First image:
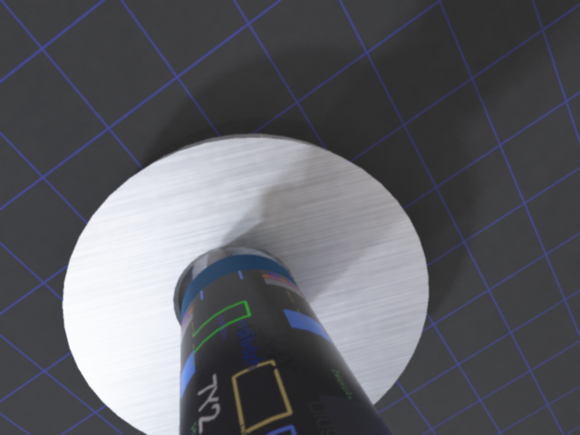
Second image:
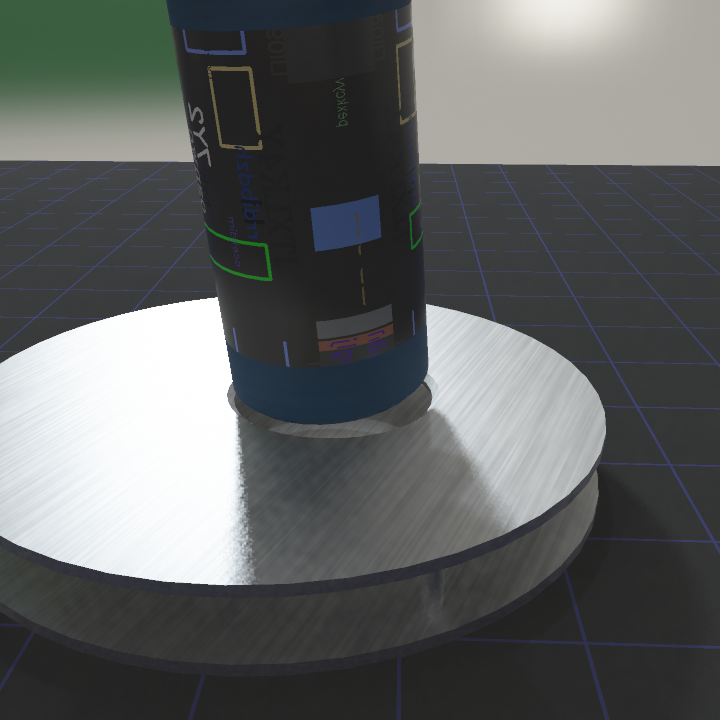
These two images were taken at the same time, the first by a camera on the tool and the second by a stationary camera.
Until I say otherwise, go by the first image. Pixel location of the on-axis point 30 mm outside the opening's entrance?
x=236, y=340
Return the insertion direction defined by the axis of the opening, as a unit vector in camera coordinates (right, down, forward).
[-0.12, -0.31, 0.94]
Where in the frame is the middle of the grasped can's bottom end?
x=241, y=306
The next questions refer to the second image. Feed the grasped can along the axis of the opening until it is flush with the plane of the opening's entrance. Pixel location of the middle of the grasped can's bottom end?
x=331, y=392
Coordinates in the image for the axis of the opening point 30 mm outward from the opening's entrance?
x=332, y=291
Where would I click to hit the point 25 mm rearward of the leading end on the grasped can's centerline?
x=322, y=296
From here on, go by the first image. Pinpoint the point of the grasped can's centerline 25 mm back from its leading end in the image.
x=250, y=337
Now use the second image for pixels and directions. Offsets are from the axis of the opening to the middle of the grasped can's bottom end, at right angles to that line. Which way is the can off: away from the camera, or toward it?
toward
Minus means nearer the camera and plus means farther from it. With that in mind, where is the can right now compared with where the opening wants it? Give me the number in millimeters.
-2 mm
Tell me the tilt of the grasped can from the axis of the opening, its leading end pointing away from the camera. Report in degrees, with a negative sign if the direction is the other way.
6
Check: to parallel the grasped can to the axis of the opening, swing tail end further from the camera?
yes
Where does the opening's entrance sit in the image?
x=333, y=389
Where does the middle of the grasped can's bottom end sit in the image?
x=331, y=374
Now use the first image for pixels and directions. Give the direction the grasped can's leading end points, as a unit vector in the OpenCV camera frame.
[-0.25, -0.30, 0.92]
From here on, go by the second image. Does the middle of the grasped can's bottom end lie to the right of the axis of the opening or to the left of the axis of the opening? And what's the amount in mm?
1 mm left
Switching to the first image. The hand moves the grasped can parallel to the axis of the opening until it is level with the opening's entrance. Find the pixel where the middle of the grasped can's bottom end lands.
x=241, y=300
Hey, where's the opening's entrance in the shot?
x=237, y=302
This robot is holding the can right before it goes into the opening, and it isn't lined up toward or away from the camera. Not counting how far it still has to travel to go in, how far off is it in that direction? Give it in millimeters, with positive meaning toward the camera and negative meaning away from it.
+1 mm
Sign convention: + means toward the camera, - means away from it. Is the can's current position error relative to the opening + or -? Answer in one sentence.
The error is +.
